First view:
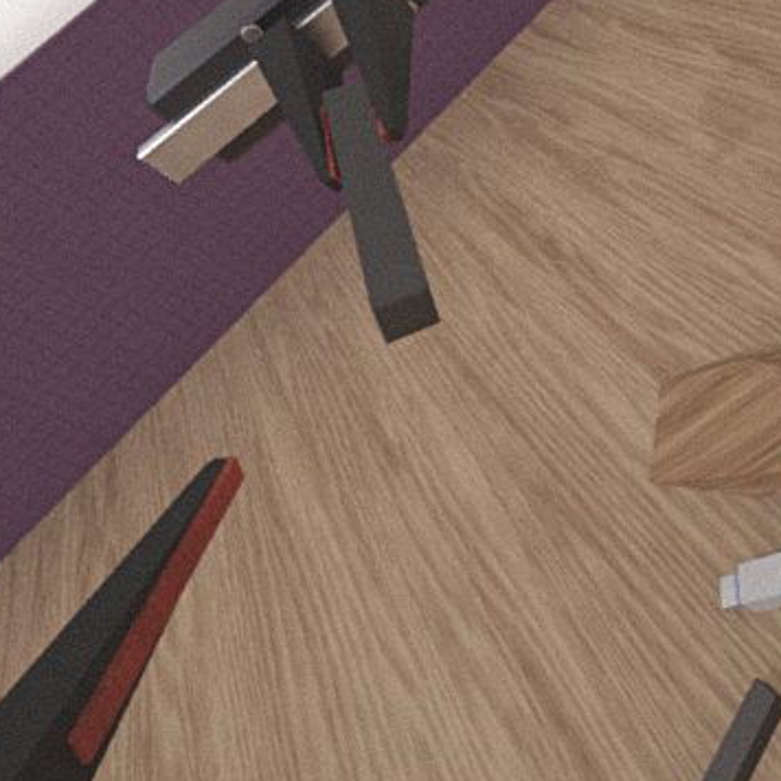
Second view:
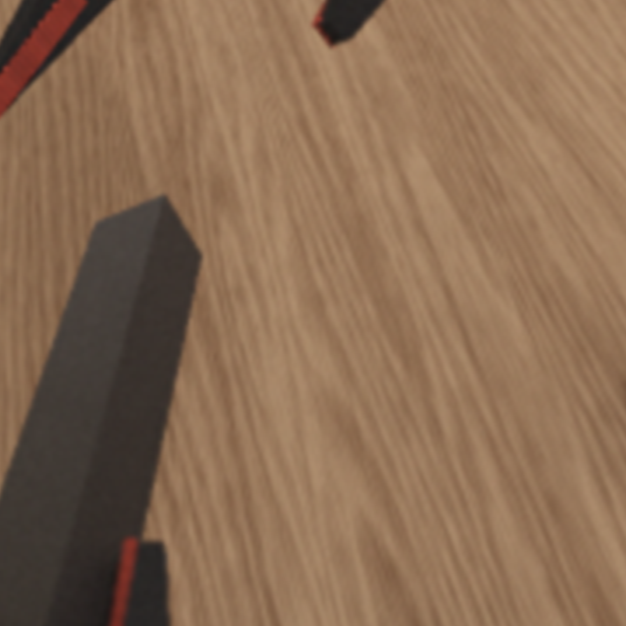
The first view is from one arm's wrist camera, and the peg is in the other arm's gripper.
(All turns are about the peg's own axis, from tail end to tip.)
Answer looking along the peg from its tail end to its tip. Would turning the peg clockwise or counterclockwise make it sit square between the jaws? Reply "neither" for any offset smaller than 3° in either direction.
clockwise
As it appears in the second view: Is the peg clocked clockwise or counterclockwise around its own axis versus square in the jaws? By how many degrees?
counterclockwise, 26°
